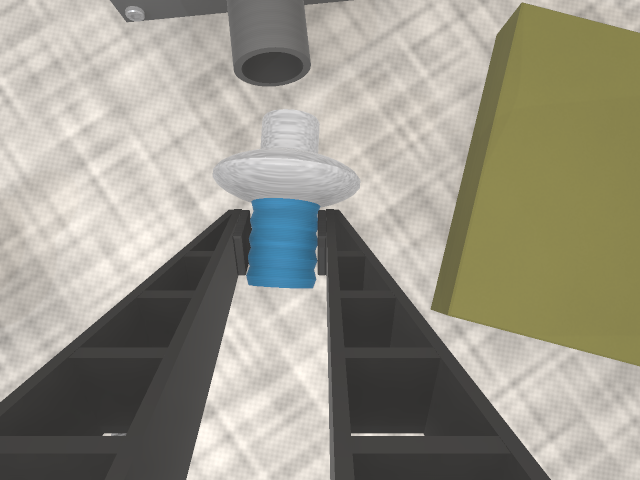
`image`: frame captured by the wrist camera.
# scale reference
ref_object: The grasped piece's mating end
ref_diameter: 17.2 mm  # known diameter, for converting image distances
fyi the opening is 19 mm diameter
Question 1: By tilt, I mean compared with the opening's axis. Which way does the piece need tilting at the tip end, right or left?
Left
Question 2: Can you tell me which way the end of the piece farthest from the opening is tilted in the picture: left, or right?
Left
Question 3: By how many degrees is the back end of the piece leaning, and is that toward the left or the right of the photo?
9°, toward the left.
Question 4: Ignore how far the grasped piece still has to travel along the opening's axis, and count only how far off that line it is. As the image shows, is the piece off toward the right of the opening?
Yes
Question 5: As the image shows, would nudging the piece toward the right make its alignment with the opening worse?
Yes
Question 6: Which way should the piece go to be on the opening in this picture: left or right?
left
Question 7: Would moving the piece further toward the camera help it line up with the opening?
No
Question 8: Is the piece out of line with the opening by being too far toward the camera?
Yes
